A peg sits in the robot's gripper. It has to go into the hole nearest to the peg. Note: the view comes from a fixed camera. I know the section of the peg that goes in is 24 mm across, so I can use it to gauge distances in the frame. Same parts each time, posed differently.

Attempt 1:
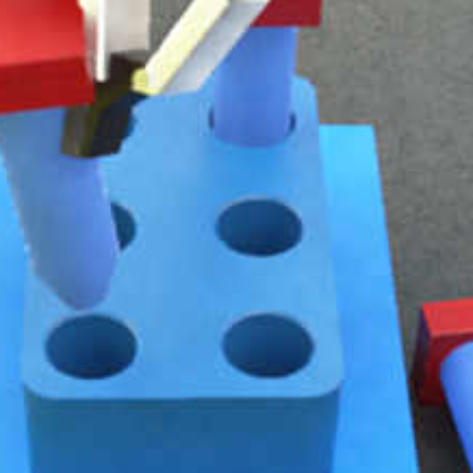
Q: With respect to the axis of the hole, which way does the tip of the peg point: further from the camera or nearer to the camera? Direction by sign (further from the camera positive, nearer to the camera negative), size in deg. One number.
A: +2
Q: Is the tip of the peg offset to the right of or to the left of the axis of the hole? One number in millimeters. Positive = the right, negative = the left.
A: -1.2

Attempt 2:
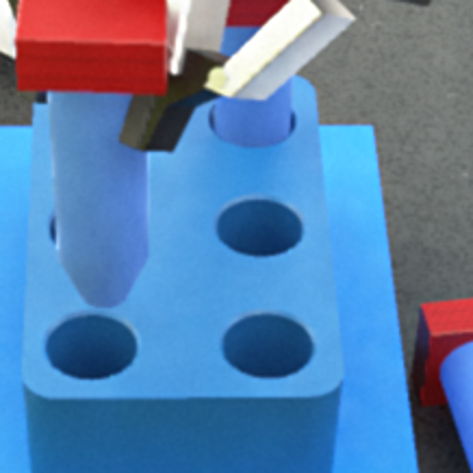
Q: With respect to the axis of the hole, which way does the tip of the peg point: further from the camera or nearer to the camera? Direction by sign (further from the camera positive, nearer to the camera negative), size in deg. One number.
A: 0
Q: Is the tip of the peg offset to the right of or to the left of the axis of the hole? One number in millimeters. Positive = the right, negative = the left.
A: +4.0

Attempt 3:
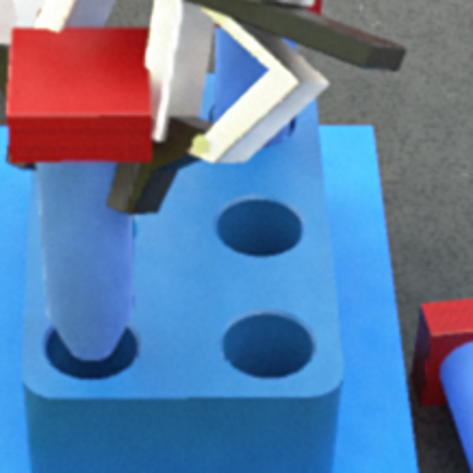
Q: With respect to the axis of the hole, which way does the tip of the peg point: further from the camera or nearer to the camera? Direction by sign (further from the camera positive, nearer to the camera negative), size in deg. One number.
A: 0
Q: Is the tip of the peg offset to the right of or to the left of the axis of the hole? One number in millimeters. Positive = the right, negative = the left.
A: 0.0
